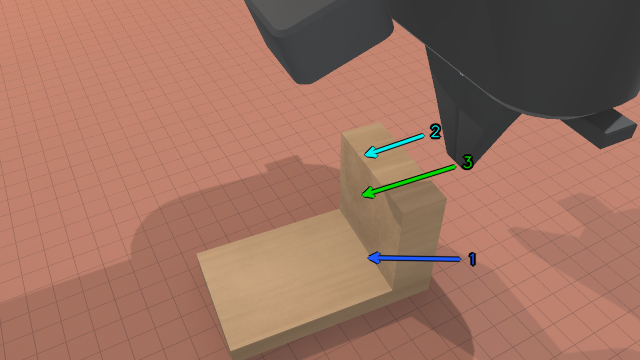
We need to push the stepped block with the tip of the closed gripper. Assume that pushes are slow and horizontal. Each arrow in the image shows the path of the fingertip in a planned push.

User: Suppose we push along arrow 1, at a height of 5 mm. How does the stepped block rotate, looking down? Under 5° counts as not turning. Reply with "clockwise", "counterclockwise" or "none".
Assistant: none
